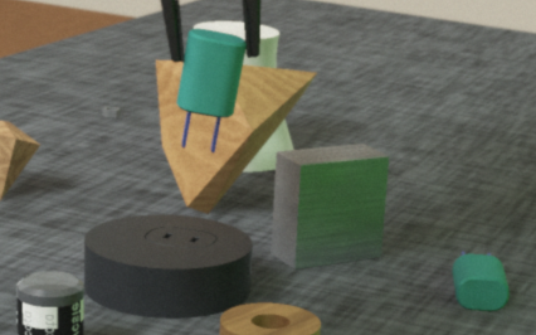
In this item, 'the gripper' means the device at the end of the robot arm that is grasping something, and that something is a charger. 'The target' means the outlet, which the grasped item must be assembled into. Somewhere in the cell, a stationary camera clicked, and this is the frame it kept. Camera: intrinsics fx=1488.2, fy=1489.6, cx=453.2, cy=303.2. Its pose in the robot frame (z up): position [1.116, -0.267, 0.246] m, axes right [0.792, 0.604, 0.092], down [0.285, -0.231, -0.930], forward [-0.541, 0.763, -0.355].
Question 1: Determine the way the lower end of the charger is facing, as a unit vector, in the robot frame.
[-0.12, -0.07, -0.99]
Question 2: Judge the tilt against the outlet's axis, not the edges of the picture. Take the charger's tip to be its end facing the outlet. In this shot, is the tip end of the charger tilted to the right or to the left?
It's tilted to the left.
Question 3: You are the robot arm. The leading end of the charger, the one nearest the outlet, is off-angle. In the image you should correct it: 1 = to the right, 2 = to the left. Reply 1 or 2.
1
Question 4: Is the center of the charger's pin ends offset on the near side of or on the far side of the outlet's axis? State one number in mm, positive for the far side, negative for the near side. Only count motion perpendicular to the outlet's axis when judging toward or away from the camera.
-14.0
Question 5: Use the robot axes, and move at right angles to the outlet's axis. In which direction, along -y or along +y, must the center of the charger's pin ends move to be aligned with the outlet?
+y
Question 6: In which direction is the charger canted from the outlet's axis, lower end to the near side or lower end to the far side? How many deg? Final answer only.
2° to the far side
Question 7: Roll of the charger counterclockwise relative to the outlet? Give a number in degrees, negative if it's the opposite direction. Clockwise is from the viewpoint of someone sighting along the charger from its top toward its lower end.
20
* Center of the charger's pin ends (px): [197, 148]
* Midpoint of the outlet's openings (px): [181, 237]
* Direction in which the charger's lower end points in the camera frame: [-0.23, 0.90, 0.36]
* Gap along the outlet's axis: 46.0 mm
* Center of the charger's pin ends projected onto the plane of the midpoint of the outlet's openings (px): [194, 248]
